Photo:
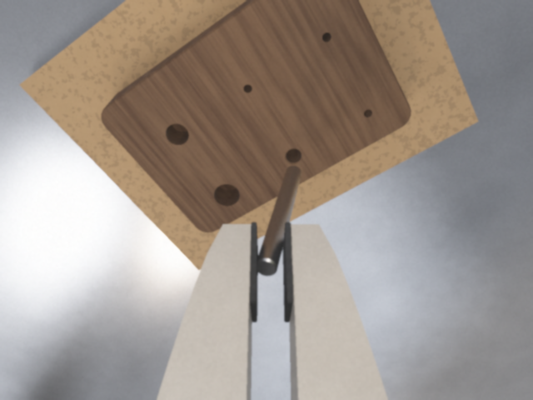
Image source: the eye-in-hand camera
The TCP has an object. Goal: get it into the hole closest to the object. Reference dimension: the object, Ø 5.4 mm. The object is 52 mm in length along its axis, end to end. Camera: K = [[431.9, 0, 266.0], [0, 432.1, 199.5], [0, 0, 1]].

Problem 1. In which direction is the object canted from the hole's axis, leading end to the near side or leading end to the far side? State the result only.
Far side
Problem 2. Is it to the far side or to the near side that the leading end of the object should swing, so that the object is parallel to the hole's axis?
Near side
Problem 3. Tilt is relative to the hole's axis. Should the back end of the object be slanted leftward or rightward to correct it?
It should be slanted rightward.
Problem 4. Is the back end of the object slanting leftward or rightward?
It slants leftward.
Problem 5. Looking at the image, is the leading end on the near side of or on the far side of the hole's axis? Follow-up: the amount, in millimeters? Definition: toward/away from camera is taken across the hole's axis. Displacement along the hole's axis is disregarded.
0 mm
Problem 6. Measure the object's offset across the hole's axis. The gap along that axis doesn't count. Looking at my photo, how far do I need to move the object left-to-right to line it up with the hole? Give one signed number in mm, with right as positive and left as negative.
+1 mm
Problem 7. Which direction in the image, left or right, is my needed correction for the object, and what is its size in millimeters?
Right, 1 mm
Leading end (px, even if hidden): (293, 172)
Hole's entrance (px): (293, 156)
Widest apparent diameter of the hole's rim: 16 px
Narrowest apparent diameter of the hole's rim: 14 px
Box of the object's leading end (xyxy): [287, 166, 300, 178]
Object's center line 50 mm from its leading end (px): (267, 263)
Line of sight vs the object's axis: 27°
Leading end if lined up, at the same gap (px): (296, 170)
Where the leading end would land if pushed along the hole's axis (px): (291, 157)
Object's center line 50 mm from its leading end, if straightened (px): (309, 269)
